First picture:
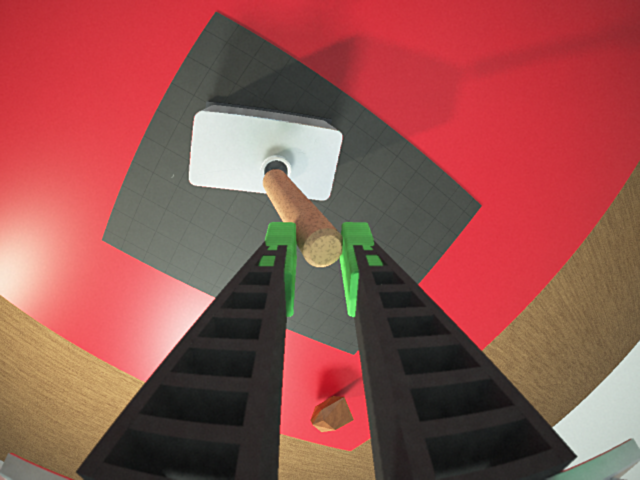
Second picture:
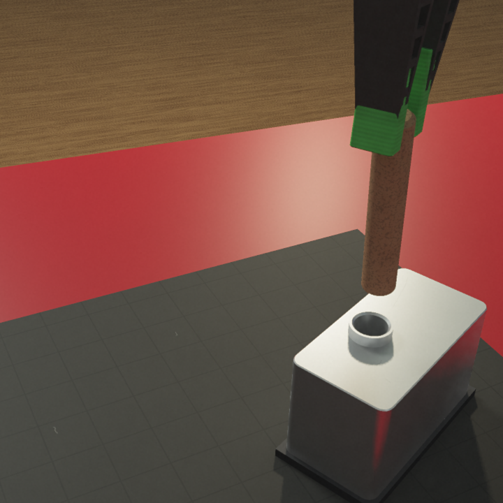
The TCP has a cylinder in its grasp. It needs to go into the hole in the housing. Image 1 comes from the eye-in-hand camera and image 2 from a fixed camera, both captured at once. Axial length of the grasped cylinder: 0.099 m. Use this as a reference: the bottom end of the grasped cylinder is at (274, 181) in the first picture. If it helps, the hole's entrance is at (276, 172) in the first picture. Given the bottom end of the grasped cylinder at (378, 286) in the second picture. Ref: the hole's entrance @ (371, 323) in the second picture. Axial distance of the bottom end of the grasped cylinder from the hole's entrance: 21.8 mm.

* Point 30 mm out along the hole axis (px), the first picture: (278, 185)
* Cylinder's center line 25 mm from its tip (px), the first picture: (283, 192)
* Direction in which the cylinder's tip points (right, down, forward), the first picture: [-0.32, -0.42, 0.85]
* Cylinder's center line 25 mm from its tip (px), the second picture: (382, 248)
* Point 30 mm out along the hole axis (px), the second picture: (378, 274)
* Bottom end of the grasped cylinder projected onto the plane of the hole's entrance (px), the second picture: (373, 322)
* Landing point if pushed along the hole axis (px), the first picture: (273, 172)

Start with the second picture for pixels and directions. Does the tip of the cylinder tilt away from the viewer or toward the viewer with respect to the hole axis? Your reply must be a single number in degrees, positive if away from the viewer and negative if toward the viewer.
+9.2

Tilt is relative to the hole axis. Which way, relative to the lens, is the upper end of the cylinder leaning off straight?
Toward the lens

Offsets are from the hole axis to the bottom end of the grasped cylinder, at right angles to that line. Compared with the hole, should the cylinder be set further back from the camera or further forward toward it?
Further forward

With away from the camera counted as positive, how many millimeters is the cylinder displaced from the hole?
1.6 mm

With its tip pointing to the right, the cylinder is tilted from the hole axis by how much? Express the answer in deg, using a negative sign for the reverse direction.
+1.9

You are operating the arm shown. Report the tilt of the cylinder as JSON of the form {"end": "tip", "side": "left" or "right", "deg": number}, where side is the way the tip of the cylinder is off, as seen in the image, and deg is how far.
{"end": "tip", "side": "right", "deg": 1.9}
